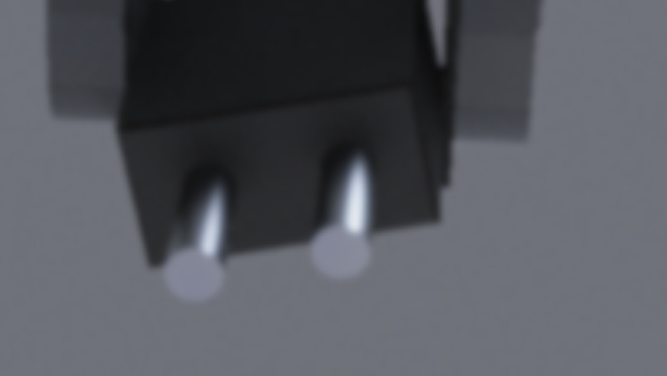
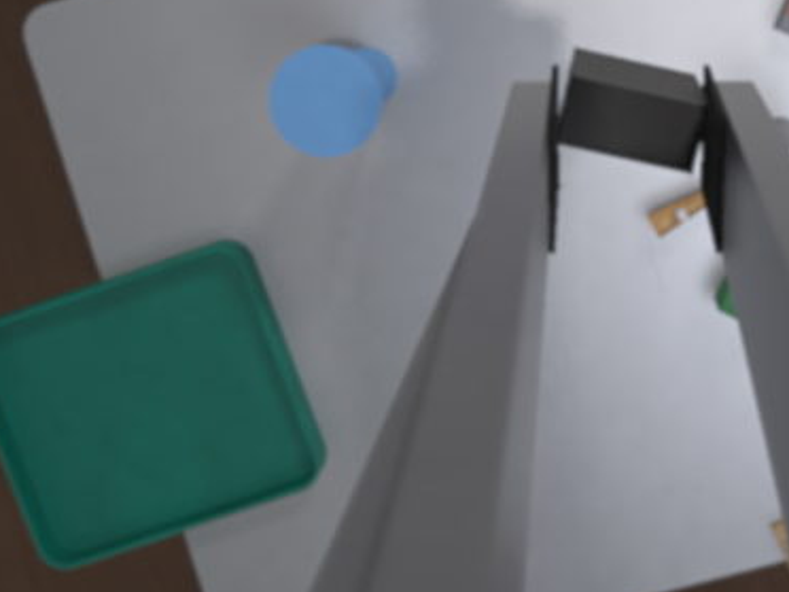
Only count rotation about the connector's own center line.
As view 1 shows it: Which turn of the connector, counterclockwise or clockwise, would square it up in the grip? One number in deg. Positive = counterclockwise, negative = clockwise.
-13
